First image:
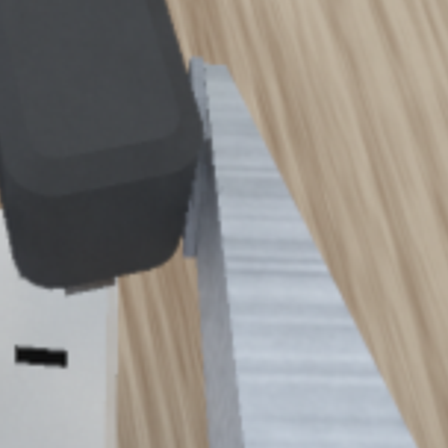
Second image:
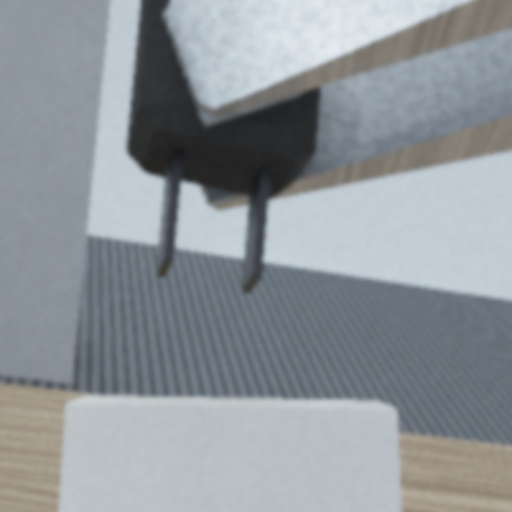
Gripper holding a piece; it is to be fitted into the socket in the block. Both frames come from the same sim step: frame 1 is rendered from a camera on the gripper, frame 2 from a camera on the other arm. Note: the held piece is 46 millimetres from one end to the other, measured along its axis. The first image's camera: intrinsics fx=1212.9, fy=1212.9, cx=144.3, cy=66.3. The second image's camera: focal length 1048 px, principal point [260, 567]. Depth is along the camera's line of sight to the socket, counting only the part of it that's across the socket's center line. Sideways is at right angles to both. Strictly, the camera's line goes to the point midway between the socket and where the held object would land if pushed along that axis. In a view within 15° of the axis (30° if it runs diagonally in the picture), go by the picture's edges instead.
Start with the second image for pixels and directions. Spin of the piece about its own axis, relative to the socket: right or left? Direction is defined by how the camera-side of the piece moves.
right
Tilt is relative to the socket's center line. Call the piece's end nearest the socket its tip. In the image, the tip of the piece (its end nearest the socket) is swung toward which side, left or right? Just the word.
left
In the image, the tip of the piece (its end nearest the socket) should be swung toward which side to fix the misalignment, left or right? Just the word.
right
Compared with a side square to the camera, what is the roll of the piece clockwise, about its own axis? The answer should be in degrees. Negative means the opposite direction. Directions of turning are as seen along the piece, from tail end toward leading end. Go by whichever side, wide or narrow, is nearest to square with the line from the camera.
-11.0
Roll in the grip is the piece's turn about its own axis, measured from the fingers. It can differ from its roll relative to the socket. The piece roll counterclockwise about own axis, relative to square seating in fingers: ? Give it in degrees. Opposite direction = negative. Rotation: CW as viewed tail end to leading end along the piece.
14.4
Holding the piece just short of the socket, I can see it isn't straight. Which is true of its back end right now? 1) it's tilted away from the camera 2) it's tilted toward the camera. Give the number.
2
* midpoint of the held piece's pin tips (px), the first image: [78, 239]
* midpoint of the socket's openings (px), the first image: [43, 313]
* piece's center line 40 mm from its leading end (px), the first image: [84, 81]
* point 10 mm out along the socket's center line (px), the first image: [56, 285]
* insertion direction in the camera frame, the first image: [-0.25, 0.55, 0.80]
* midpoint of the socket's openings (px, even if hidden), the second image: [205, 434]
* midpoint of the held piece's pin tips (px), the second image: [208, 278]
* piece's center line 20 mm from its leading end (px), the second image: [219, 145]
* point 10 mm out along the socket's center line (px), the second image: [206, 368]
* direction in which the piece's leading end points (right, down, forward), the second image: [-0.08, 0.99, -0.12]
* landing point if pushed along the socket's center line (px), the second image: [205, 434]
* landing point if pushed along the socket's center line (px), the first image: [43, 313]
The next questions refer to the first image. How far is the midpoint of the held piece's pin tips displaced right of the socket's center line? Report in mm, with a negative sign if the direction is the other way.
0
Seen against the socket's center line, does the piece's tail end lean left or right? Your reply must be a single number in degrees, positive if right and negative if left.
-8.7
